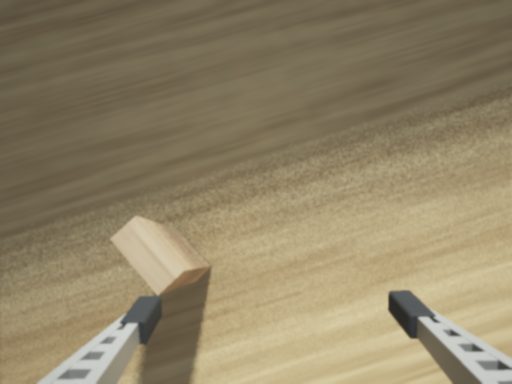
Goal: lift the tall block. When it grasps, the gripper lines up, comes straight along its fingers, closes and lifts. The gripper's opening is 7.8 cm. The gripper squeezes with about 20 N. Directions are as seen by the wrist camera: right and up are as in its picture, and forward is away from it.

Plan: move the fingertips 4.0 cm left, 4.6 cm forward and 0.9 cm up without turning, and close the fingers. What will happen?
It's held firmly, and lifts cleanly.

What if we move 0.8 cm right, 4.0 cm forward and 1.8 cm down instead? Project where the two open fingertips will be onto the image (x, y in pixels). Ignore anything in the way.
[204, 314] and [370, 310]

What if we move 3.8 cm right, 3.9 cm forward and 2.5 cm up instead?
[268, 222] and [436, 218]

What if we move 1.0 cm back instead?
[152, 317] and [400, 312]

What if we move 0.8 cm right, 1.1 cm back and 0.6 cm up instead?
[178, 298] and [428, 293]

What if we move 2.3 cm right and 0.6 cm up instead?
[228, 287] and [454, 282]
